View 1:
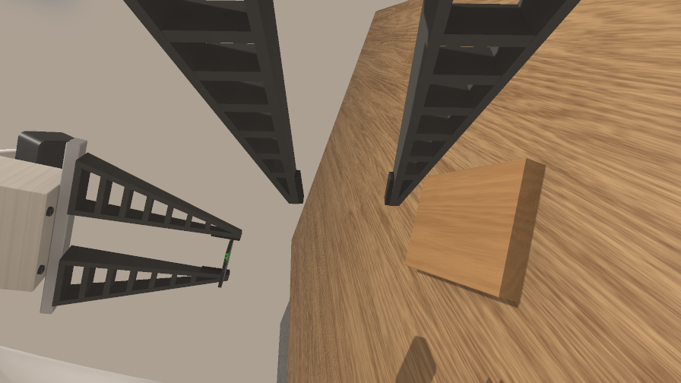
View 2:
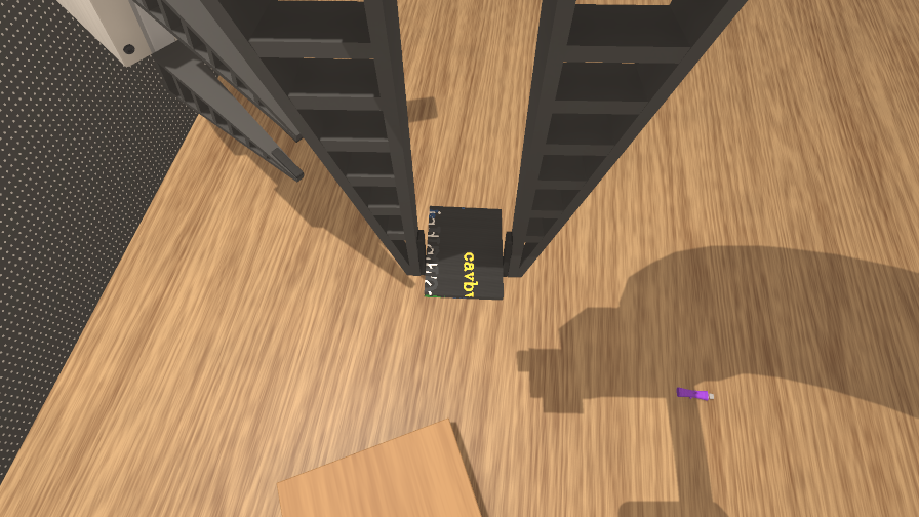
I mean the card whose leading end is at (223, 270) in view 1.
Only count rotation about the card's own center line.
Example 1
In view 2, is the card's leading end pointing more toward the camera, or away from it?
away
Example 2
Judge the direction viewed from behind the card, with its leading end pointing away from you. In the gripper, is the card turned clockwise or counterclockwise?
clockwise
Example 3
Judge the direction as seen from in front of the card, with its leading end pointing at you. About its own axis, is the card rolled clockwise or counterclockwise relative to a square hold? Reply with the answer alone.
counterclockwise
